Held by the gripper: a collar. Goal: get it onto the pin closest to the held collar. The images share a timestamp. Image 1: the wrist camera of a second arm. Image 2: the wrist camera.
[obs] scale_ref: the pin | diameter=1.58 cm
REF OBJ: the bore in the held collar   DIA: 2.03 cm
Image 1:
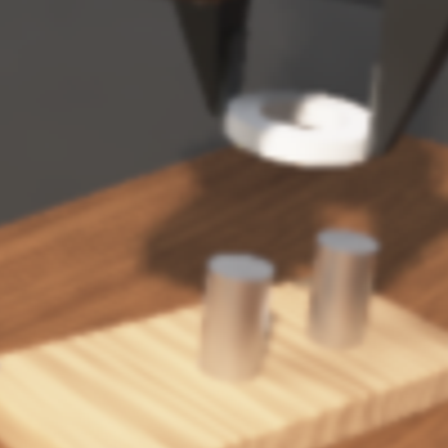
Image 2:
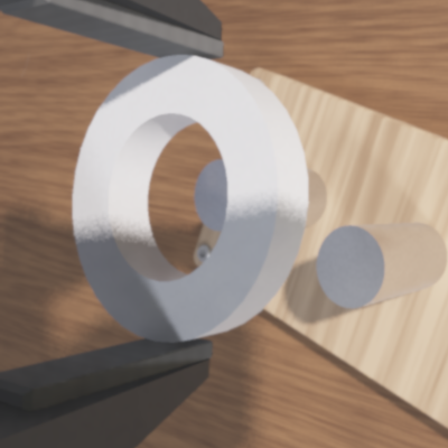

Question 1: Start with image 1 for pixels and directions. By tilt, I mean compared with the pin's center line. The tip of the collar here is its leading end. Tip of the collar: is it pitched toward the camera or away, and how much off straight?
Away, 1.9°
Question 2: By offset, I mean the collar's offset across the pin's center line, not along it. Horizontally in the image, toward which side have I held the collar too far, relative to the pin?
The right.
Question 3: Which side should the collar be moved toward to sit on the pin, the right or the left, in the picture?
left
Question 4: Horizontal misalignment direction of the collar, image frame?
right
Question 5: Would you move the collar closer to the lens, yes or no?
No
